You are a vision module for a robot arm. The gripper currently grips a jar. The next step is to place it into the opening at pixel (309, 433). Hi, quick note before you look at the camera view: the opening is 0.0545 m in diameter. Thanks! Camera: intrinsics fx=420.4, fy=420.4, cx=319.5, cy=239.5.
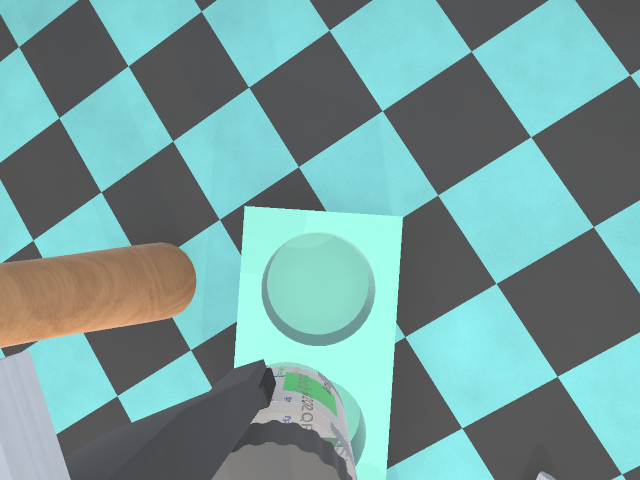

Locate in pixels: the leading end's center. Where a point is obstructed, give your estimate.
x=286, y=419
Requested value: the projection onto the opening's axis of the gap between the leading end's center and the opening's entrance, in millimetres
38.0 mm
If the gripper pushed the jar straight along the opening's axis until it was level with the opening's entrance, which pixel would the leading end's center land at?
x=291, y=385
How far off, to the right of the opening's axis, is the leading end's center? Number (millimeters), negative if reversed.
-10.0
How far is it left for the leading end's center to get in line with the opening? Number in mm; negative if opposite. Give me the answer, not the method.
-10.0
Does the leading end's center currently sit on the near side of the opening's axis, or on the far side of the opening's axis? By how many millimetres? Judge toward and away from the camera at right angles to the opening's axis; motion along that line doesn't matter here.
near side, 22.3 mm
